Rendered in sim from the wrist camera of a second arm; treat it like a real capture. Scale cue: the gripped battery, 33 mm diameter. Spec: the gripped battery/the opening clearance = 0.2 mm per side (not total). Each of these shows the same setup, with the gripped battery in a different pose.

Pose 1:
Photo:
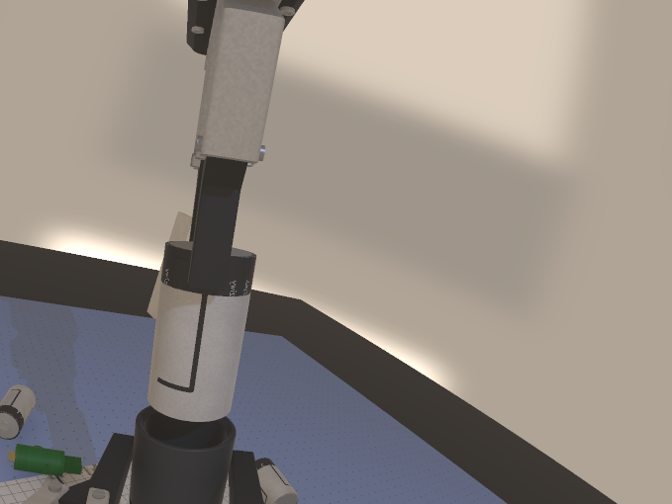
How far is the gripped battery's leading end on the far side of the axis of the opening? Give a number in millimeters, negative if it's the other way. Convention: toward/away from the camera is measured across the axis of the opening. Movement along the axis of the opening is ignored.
0.0
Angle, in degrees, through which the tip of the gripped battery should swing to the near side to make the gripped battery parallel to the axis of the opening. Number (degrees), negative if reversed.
0
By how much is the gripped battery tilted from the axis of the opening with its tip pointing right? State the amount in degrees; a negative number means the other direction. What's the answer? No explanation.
0
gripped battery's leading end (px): (189, 402)
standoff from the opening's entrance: 9.8 mm

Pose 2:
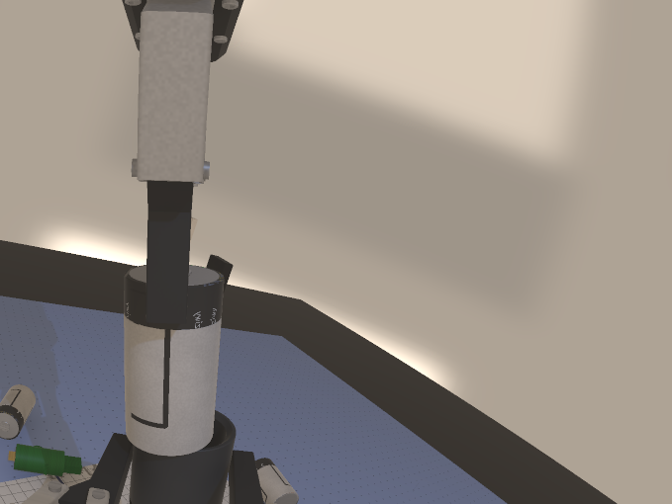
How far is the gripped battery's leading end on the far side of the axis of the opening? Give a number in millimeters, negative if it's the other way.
-10.9
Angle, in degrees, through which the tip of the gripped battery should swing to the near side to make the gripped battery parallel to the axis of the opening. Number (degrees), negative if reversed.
4
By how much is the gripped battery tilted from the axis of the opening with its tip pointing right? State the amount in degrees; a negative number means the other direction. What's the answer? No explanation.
5
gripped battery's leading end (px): (169, 431)
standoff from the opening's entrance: 1.7 mm

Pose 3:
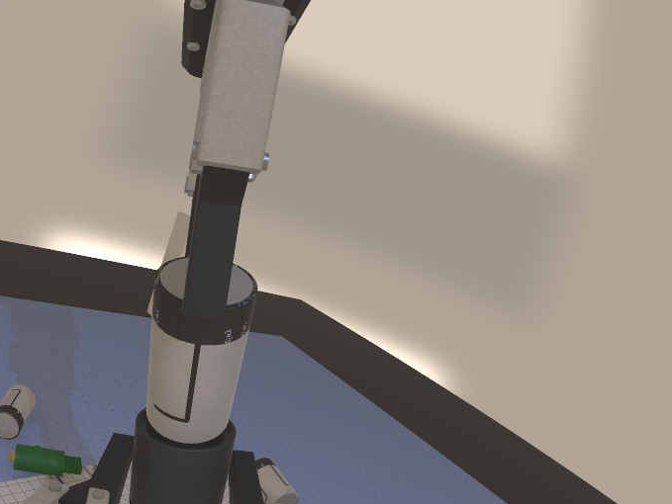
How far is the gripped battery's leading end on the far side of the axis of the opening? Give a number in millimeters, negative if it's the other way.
-0.1
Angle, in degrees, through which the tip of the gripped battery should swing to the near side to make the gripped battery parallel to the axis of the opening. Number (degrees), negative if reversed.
20
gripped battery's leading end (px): (187, 412)
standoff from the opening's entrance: 5.4 mm

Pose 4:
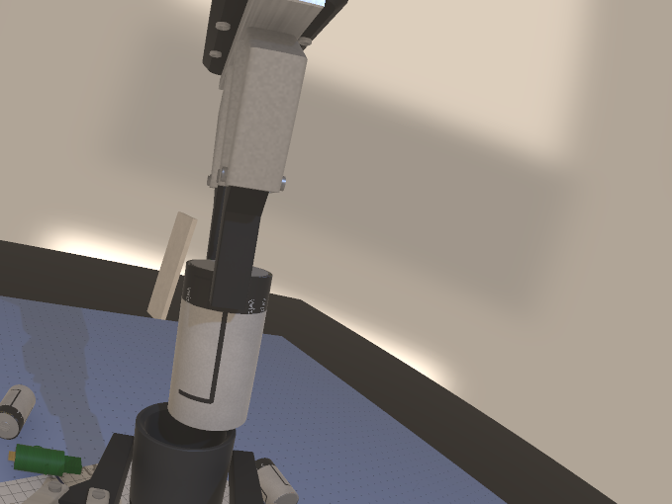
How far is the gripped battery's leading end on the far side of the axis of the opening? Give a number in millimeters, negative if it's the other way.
8.1
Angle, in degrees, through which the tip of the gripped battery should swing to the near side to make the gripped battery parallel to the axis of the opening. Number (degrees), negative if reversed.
0
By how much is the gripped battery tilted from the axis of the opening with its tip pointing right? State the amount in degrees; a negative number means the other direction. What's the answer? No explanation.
0
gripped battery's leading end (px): (207, 411)
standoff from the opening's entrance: 2.7 mm

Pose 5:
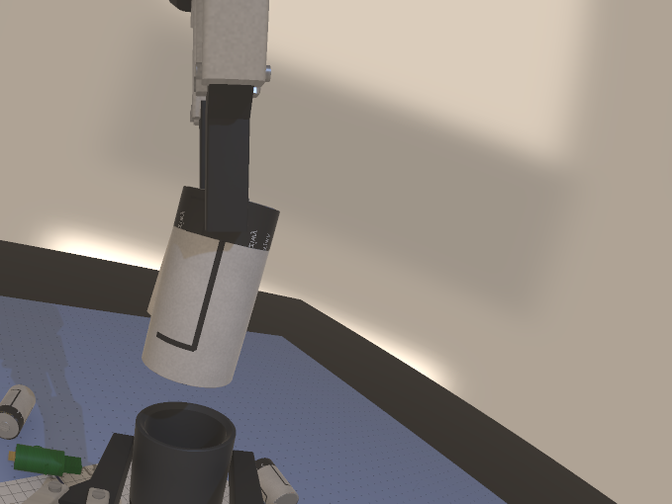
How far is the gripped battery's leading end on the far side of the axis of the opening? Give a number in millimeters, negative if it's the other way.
-12.0
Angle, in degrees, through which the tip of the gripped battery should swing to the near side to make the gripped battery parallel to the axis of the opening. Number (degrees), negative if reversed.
-1
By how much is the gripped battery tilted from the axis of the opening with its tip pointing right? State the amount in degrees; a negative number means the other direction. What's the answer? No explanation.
-7
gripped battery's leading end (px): (187, 367)
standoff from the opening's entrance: 29.0 mm

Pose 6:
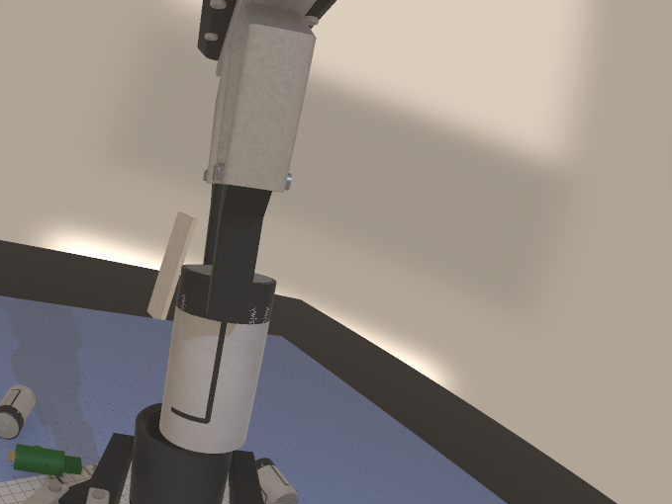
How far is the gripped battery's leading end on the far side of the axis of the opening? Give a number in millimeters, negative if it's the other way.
-10.6
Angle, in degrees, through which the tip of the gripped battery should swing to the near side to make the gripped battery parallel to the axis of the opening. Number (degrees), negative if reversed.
-2
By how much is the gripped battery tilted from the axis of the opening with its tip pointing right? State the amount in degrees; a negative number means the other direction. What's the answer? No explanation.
-1
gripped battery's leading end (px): (202, 432)
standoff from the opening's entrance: 3.3 mm

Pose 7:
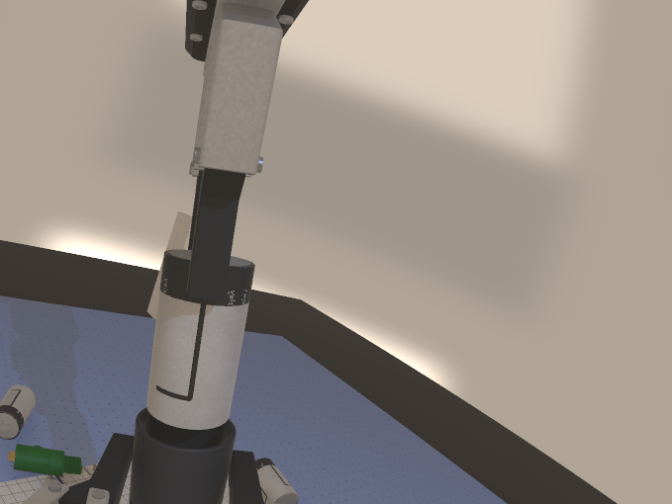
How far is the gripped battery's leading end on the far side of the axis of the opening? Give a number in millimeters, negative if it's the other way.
0.0
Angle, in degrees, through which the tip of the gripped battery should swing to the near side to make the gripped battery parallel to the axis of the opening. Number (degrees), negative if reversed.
0
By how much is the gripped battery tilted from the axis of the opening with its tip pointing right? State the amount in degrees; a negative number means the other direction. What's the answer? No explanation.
0
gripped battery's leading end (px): (187, 409)
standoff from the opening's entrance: 6.4 mm

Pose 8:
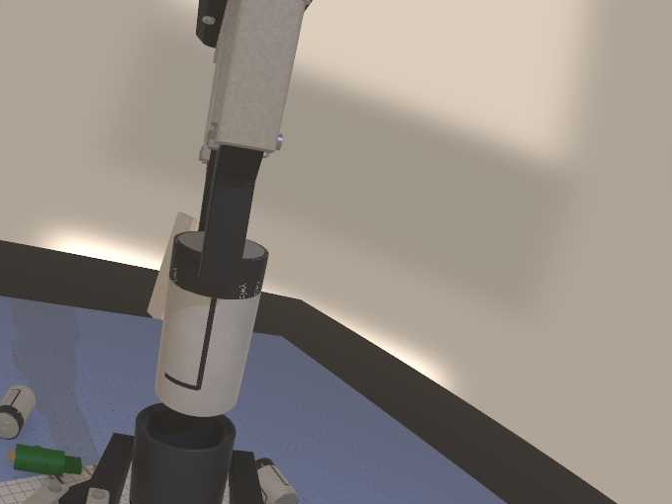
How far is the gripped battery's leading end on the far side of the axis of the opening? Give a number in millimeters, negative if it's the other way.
2.8
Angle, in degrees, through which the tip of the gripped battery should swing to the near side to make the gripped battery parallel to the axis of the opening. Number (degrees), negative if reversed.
9
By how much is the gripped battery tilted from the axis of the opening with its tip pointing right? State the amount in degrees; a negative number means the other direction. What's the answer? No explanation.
-1
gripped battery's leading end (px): (196, 392)
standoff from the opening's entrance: 13.3 mm
